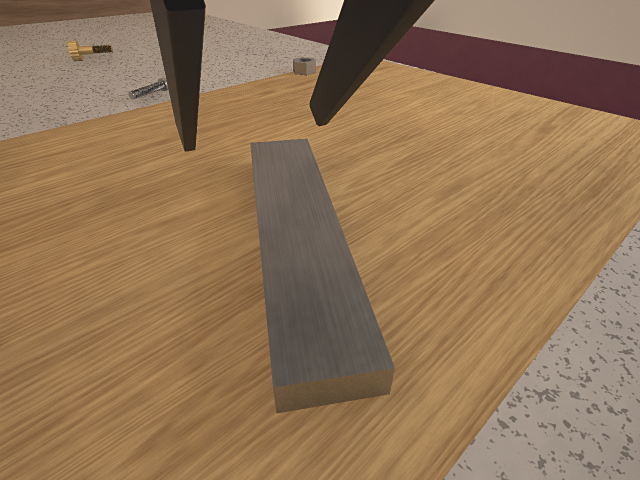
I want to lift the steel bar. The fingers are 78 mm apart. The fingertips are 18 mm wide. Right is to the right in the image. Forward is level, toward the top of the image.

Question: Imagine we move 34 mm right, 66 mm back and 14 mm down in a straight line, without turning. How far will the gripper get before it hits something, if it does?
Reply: All the way
